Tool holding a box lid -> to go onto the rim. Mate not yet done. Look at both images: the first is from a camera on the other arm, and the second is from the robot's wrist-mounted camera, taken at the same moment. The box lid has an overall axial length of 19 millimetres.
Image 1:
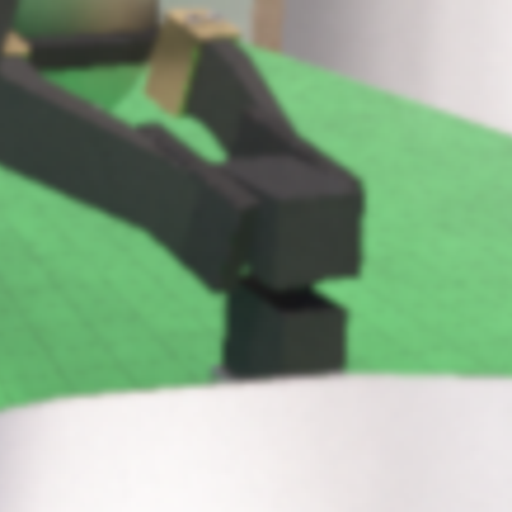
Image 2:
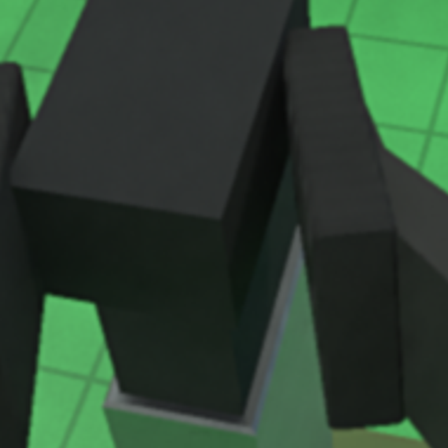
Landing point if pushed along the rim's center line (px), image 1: (278, 287)
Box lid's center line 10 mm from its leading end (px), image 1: (282, 214)
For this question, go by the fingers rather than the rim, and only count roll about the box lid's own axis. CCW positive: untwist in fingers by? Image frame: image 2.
+19°
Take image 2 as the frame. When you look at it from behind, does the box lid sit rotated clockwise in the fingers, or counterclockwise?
clockwise
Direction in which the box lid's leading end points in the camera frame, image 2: [0.12, 0.62, 0.77]
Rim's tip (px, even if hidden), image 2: (193, 197)
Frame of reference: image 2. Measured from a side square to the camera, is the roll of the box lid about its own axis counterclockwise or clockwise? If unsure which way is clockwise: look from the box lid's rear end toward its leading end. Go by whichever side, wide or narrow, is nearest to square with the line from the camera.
Clockwise
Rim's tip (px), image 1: (285, 290)
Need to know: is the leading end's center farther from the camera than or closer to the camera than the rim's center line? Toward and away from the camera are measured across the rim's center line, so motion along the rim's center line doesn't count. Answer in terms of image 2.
Closer
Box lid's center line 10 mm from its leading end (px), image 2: (173, 121)
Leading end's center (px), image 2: (183, 181)
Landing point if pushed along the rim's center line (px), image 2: (189, 215)
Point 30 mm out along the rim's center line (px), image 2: (160, 9)
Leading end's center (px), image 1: (280, 259)
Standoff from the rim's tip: 6.2 mm
